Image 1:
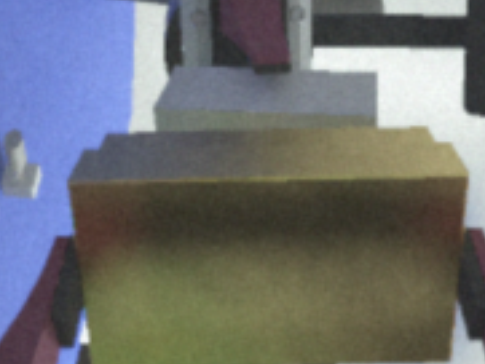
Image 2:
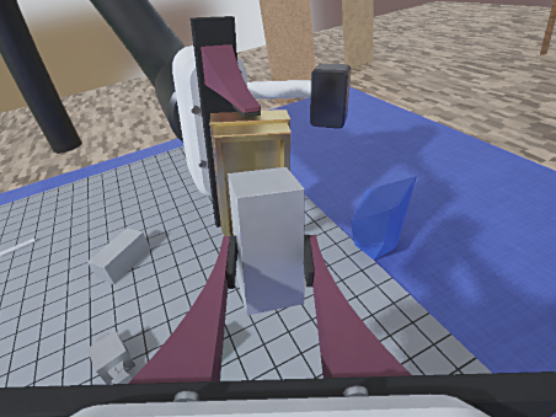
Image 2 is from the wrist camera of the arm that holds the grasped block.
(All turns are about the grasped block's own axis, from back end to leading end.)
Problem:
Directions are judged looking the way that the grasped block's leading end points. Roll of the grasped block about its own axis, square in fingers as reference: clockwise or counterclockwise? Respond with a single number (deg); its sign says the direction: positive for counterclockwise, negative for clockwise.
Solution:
2
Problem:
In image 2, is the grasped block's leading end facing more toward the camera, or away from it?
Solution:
Away
